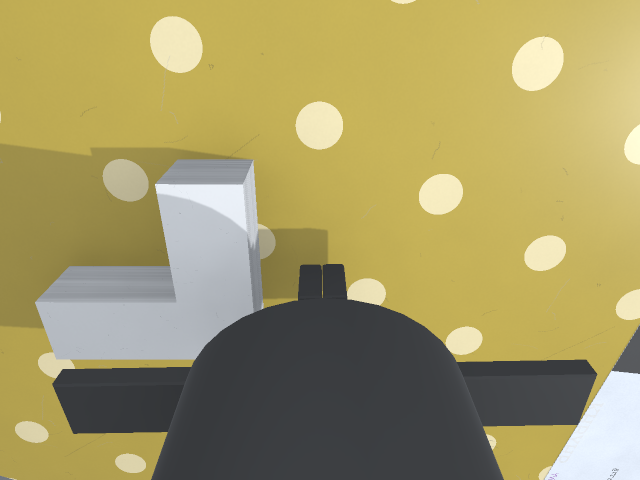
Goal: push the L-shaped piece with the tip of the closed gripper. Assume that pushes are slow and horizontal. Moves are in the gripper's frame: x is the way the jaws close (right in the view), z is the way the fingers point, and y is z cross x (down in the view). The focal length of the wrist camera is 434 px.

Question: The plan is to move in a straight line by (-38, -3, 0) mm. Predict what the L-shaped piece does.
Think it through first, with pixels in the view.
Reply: The push goes from (322, 295) to (213, 291).
In the view, it goes mostly left.
The center of mass is at (179, 283). Projected to the push's height, it's at (177, 287).
The push's line passes through the center of mass.
Pushing left, through the center of mass, slides it with almost no turn.
Answer: It slides along with almost no turn.

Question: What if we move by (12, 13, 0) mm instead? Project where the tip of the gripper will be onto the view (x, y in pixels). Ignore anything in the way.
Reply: (354, 323)

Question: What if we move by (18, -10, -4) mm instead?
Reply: (377, 277)
